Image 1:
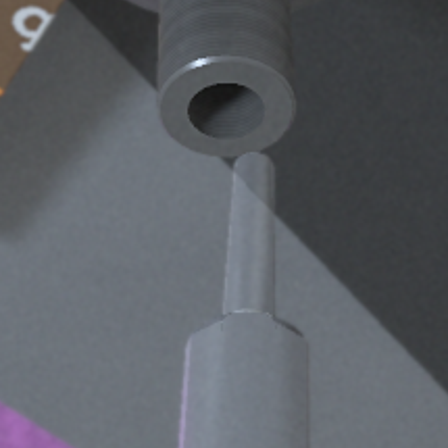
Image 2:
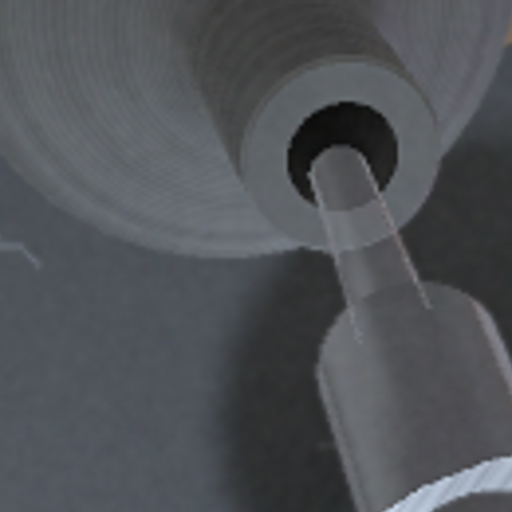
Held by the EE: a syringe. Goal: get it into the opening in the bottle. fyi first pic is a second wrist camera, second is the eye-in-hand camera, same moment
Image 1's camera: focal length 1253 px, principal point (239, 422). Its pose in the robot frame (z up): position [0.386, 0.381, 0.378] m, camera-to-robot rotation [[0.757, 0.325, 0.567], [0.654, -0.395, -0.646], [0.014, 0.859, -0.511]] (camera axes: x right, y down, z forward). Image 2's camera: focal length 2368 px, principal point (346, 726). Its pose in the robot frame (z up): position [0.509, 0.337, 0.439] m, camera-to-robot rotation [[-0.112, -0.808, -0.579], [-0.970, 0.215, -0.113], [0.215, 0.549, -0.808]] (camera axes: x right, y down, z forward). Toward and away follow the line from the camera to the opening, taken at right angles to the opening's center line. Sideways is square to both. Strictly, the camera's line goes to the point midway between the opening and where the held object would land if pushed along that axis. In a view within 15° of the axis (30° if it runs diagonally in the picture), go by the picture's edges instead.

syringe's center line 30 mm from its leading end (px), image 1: (246, 409)
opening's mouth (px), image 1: (226, 111)
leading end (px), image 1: (253, 167)
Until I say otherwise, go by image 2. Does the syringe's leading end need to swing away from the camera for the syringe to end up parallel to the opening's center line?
yes
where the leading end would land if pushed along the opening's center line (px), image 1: (252, 111)
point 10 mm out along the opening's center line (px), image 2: (375, 211)
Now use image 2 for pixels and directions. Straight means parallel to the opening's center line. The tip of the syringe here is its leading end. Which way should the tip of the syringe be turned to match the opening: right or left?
Left
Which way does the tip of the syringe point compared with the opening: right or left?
Right
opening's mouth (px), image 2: (343, 157)
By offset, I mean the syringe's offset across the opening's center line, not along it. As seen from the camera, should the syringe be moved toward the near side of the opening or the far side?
far
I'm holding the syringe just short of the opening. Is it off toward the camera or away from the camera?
It's off toward the camera.
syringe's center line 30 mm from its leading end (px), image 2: (430, 420)
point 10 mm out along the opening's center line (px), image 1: (227, 187)
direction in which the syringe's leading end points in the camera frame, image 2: [-0.17, -0.64, 0.75]
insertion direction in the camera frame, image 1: [-0.01, -0.86, 0.51]
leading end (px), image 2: (338, 172)
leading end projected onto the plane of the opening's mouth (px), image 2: (315, 133)
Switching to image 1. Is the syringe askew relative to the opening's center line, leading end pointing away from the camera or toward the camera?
away
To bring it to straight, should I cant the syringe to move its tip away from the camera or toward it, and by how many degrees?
Tip toward the camera, 6°
